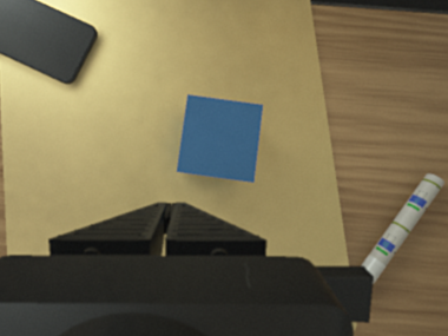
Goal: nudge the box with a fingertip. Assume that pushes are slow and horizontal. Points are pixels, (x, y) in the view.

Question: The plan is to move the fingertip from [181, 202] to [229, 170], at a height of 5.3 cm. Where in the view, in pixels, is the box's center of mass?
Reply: [216, 141]

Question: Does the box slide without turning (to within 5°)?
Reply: No
